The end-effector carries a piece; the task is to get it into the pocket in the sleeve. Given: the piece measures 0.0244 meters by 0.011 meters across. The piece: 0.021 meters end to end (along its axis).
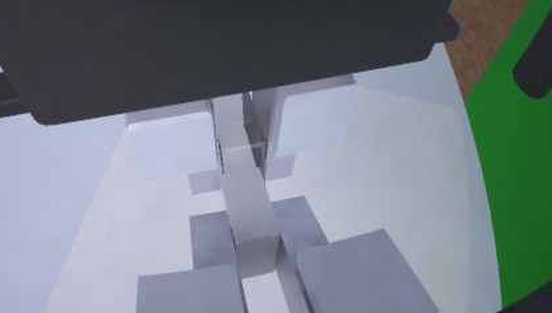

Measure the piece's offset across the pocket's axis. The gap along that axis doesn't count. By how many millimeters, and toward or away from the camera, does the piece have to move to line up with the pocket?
5.1 mm away from the camera.
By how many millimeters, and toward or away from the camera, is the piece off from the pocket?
5.1 mm toward the camera.
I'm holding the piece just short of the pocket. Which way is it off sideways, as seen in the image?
Left.
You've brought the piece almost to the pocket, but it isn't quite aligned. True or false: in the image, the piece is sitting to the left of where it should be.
True
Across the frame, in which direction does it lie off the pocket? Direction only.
left
